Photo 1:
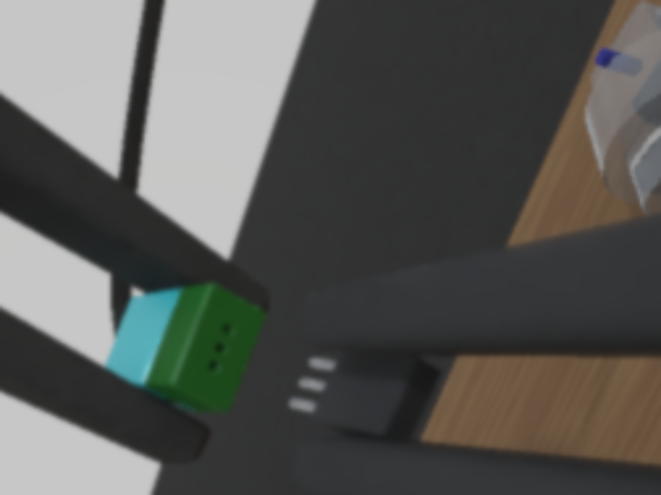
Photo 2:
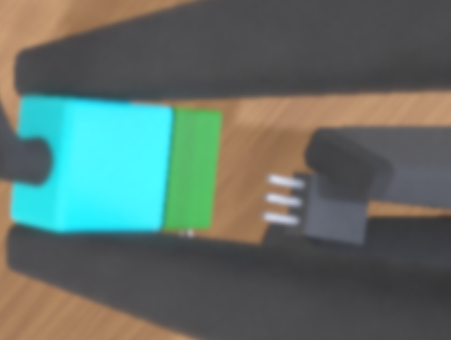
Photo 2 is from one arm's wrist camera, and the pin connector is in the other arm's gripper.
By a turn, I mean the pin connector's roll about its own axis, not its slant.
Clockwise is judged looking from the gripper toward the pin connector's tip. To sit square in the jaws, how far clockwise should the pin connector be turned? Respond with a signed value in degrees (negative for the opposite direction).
-23
